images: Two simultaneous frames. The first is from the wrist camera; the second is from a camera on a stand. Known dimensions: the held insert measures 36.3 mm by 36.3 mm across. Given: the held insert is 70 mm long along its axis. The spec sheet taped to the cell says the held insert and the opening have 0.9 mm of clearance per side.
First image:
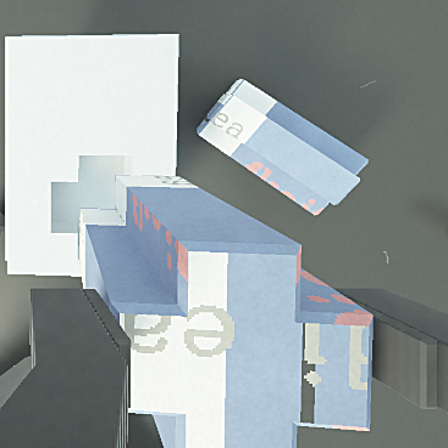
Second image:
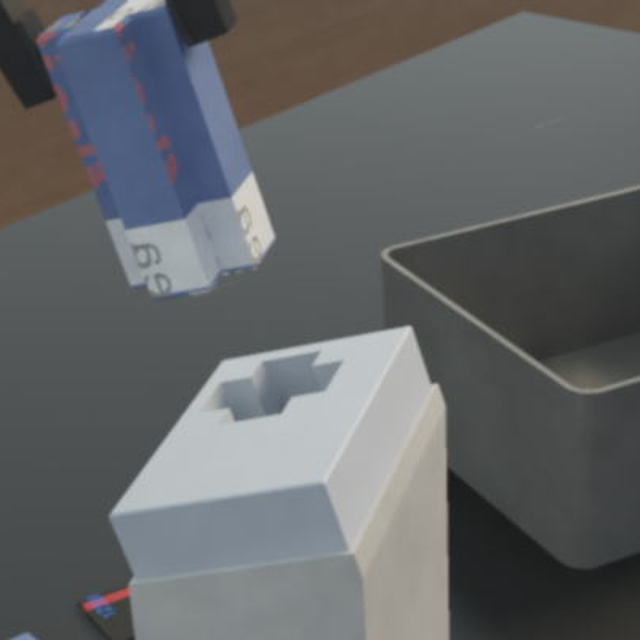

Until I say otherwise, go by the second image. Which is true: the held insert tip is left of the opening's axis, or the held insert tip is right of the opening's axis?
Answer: Left

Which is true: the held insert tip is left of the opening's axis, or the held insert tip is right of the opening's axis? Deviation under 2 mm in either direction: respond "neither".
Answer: Left

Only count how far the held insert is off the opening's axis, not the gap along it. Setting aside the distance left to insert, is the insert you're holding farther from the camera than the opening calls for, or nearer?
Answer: Farther

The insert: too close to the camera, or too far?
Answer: Too far

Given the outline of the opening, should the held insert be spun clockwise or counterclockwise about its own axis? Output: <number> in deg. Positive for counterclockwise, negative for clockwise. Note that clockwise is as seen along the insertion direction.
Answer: 0

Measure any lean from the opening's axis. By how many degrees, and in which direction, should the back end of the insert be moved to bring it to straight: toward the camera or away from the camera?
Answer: 2°, away from the camera

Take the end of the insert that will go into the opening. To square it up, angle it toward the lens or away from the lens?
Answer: Toward the lens
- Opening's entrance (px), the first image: (104, 208)
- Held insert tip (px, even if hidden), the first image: (144, 238)
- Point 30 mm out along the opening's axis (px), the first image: (119, 232)
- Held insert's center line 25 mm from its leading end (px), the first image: (165, 267)
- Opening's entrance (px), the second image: (271, 386)
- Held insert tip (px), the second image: (205, 267)
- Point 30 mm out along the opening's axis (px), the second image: (234, 287)
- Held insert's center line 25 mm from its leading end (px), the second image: (173, 180)
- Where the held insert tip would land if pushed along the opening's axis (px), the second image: (251, 390)
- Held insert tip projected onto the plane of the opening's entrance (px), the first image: (121, 207)

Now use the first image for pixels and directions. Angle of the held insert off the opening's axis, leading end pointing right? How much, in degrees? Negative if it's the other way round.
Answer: 2

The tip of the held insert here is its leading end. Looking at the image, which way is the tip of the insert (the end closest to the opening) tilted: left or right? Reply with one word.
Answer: right
